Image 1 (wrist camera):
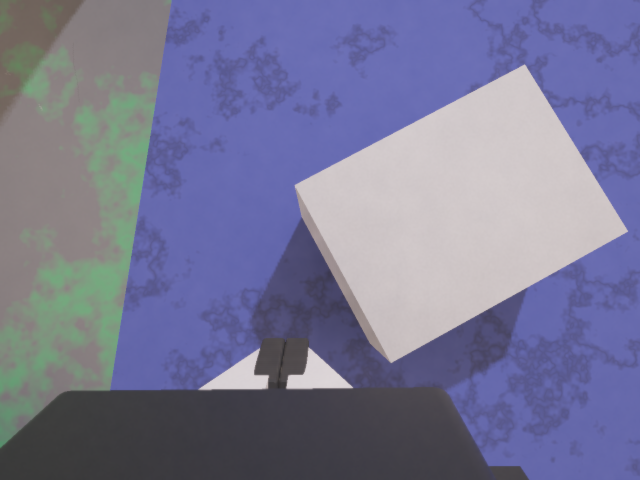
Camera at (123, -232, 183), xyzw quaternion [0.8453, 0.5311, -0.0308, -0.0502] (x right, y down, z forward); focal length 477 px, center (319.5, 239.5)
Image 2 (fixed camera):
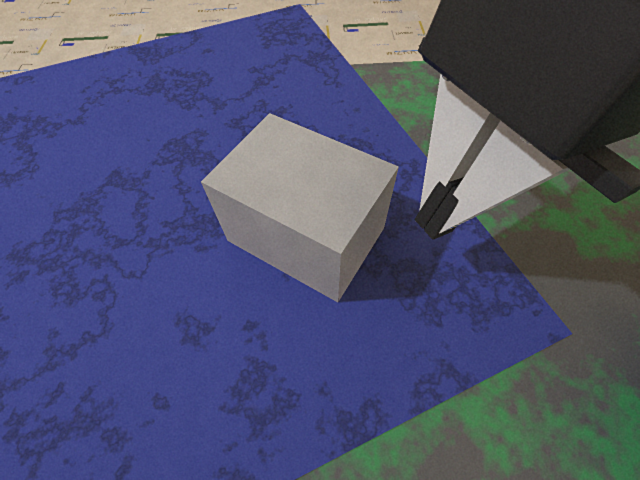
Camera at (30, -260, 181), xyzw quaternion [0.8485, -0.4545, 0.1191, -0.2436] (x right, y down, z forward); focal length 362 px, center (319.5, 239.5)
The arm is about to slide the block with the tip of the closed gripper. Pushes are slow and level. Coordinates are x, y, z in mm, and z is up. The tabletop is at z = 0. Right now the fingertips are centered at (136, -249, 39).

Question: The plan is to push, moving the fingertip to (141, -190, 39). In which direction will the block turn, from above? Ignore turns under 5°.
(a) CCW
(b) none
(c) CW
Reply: a
